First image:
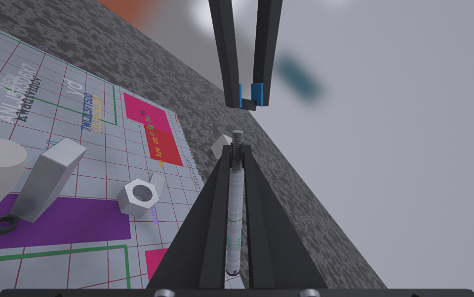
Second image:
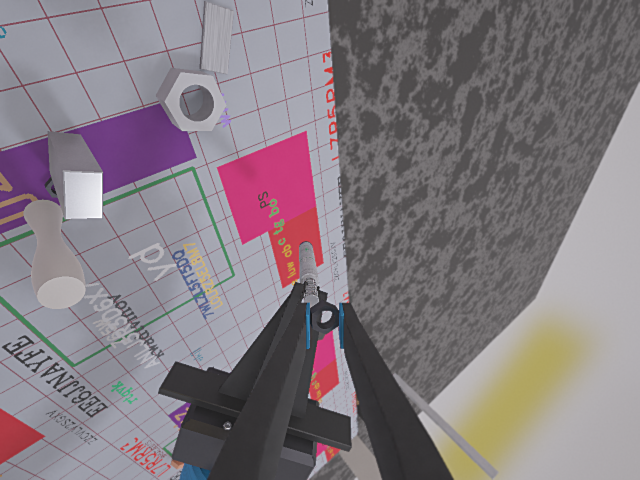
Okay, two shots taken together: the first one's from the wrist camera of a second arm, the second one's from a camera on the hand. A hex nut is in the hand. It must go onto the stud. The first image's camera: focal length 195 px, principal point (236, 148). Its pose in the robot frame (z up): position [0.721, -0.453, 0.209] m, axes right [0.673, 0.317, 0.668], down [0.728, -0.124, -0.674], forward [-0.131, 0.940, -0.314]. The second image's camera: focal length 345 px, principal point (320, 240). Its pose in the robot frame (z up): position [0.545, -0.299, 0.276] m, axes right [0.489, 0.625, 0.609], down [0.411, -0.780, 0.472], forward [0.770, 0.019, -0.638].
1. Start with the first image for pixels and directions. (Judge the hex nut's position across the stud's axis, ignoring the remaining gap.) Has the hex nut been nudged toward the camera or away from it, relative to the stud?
Away from it
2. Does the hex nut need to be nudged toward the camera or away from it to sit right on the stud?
Toward it
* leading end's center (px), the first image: (245, 109)
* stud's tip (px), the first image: (237, 131)
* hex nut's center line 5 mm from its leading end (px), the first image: (246, 101)
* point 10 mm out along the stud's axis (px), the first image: (238, 116)
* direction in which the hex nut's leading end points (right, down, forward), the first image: [-0.17, 0.96, 0.23]
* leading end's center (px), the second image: (322, 313)
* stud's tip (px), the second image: (311, 301)
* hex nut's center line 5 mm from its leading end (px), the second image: (325, 318)
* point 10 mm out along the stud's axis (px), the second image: (312, 309)
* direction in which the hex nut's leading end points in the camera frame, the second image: [-0.20, -0.20, 0.96]
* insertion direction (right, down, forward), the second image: [-0.06, -0.20, 0.98]
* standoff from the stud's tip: 15.2 mm
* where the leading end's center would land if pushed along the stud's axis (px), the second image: (320, 301)
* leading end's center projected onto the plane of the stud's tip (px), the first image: (244, 131)
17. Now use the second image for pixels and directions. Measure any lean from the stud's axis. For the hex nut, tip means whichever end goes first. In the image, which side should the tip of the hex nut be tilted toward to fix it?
Right
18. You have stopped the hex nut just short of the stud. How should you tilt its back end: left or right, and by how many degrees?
Left, 8°
